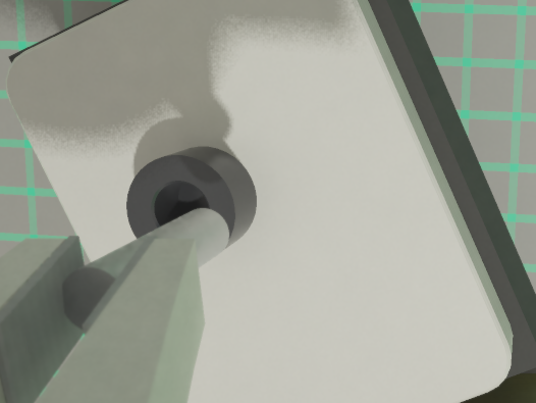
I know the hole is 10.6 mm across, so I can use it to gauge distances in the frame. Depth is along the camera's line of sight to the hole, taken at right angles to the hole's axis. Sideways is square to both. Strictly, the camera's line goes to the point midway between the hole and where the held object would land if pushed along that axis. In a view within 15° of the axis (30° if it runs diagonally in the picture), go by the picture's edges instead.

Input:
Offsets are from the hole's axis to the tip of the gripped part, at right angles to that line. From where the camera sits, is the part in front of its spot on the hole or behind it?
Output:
in front

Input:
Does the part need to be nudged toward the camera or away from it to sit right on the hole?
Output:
Away from it

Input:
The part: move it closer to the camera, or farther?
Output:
Farther
